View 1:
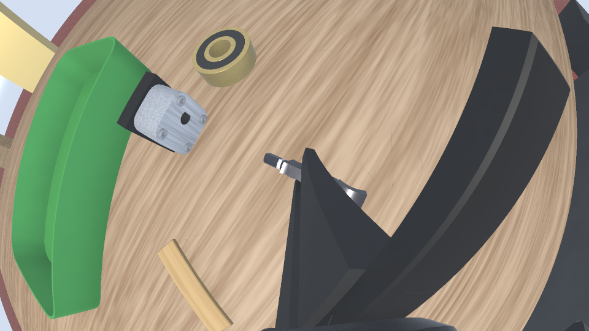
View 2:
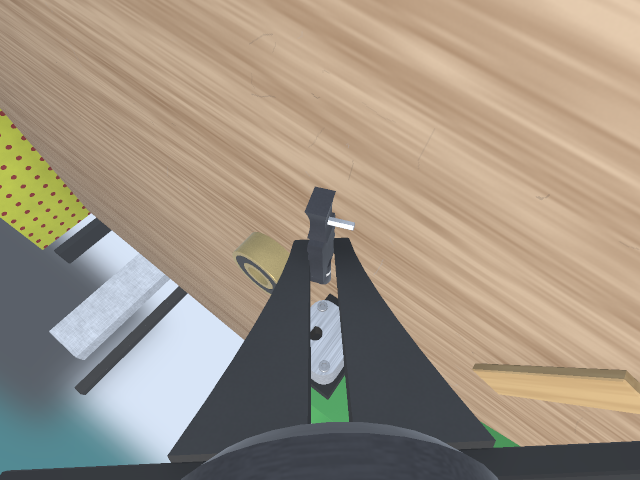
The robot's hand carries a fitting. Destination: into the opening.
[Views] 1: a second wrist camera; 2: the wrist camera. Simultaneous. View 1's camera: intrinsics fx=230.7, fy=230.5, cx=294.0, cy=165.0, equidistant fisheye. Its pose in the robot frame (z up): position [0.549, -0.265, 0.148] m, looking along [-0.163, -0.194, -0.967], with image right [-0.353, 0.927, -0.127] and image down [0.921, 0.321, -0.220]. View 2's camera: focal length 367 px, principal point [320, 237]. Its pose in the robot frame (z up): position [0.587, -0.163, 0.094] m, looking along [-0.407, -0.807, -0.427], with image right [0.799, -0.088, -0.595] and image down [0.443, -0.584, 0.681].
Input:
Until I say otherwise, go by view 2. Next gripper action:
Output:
Turn the fitting 20° clockwise, as seen from its tail end. Shift the fitting 5.8 mm left and 6.8 mm closer to the camera. Then push it straight in.
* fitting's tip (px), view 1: [266, 156]
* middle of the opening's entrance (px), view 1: [185, 117]
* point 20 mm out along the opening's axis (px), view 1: [210, 129]
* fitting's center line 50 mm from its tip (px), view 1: [357, 196]
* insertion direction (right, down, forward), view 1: [-0.89, -0.40, 0.21]
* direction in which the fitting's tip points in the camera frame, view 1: [-0.89, -0.40, 0.21]
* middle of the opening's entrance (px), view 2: [315, 333]
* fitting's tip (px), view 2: [323, 277]
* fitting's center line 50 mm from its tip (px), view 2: [320, 208]
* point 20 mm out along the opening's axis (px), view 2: [313, 320]
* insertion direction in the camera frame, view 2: [0.02, 0.55, 0.84]
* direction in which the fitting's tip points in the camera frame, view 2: [0.02, 0.55, 0.84]
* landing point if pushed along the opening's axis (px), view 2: [324, 320]
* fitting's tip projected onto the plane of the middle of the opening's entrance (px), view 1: [193, 123]
